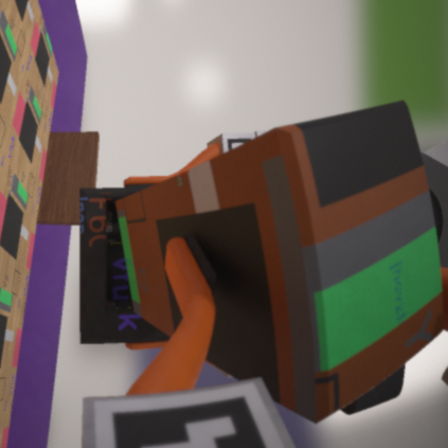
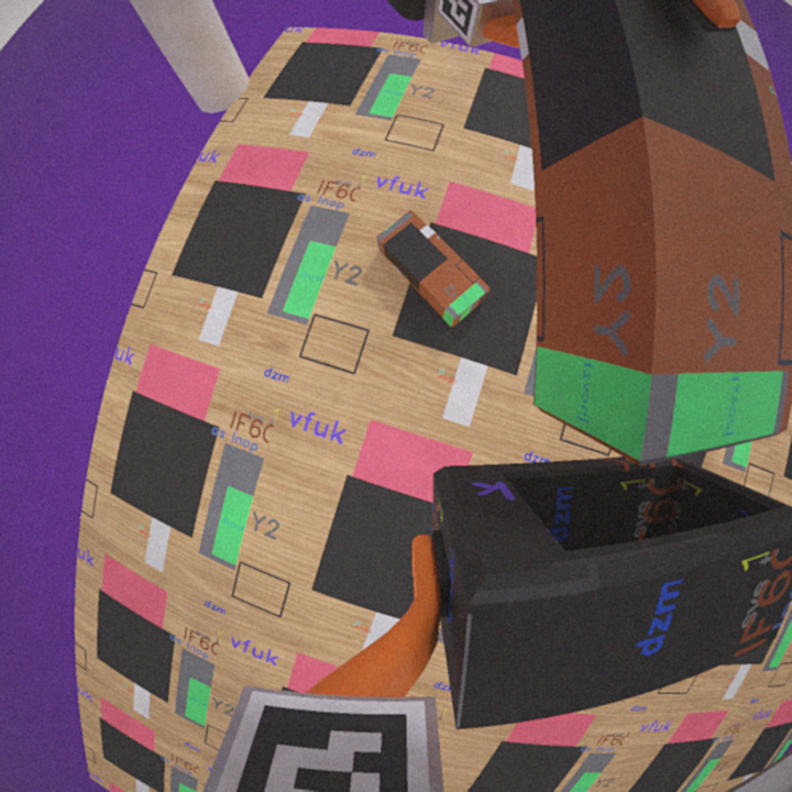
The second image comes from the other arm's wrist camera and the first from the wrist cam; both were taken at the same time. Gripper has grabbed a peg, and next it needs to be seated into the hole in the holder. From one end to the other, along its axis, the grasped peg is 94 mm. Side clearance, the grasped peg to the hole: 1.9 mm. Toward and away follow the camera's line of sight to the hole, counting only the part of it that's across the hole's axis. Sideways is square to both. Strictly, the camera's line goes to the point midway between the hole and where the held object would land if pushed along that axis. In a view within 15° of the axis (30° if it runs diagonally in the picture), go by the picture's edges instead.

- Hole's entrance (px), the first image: (149, 253)
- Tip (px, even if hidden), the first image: (163, 248)
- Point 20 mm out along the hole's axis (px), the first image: (160, 256)
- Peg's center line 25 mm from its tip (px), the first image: (191, 250)
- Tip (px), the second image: (666, 424)
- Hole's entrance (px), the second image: (640, 492)
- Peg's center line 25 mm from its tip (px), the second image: (677, 271)
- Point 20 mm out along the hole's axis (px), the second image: (650, 378)
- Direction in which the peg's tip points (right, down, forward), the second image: [0.01, 0.98, 0.22]
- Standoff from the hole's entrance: 12.5 mm
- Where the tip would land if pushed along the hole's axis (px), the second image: (658, 495)
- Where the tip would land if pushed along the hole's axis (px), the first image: (156, 247)
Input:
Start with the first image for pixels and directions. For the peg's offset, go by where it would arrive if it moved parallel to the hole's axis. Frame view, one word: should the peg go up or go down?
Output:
down
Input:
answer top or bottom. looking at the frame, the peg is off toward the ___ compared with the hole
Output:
top
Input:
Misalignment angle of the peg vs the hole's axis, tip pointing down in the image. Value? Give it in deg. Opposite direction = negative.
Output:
0
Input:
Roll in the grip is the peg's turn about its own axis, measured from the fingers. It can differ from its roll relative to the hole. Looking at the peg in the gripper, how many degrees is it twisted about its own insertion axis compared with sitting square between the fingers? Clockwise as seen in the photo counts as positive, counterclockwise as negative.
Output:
-9°
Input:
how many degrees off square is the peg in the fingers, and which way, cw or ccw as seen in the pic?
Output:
9° ccw
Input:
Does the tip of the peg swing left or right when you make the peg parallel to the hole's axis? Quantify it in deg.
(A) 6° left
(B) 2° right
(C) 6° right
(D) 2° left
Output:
C
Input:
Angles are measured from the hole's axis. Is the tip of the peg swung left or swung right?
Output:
It's swung left.
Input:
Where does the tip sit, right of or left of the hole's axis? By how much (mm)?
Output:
2.7 mm right
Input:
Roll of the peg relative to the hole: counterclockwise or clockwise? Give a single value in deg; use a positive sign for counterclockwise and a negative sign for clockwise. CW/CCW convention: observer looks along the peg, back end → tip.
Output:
9
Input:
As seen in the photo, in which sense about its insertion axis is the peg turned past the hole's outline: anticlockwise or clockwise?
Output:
anticlockwise
